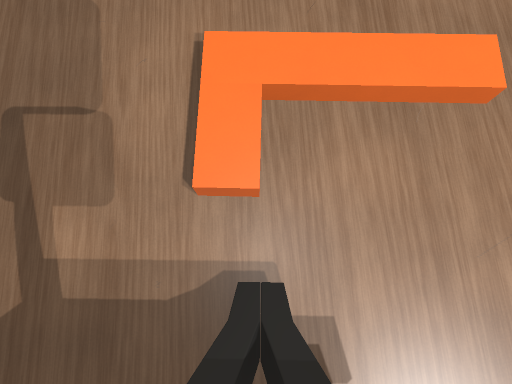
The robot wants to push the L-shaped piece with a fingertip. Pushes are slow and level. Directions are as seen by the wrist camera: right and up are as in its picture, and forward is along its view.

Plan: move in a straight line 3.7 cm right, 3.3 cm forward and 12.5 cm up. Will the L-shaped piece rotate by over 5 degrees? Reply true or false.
false
